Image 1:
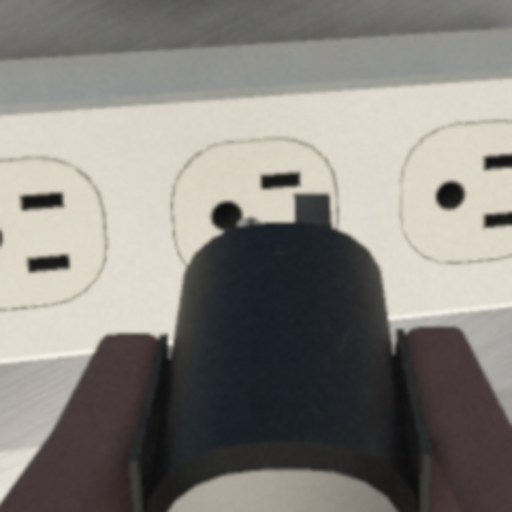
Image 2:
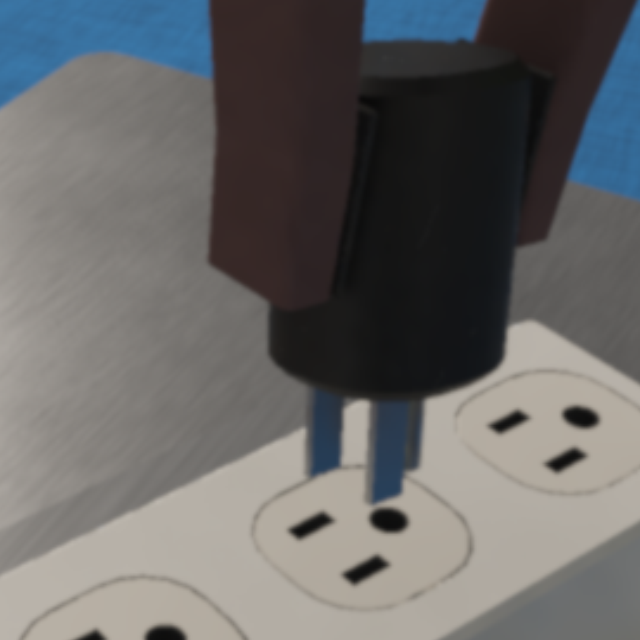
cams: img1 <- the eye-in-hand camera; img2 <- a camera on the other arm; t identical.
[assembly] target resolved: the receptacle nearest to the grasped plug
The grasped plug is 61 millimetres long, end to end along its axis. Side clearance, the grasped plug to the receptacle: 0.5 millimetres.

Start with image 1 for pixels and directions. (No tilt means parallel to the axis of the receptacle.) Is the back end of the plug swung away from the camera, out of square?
Yes
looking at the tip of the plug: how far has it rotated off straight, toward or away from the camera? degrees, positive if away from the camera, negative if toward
-12°
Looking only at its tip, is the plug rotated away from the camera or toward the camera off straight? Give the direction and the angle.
Toward the camera, 12°
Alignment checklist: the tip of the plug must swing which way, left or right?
left
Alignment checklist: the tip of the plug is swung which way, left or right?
right
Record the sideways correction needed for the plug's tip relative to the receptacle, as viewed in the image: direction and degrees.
Left, 11°
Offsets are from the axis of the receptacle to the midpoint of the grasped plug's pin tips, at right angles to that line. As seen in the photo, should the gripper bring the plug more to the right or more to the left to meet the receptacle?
It should bring it more to the left.
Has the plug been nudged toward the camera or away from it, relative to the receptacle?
Toward it
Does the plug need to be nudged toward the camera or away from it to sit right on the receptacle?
Away from it
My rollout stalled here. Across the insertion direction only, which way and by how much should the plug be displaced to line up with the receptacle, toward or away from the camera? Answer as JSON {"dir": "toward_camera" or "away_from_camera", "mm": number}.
{"dir": "away_from_camera", "mm": 3.1}
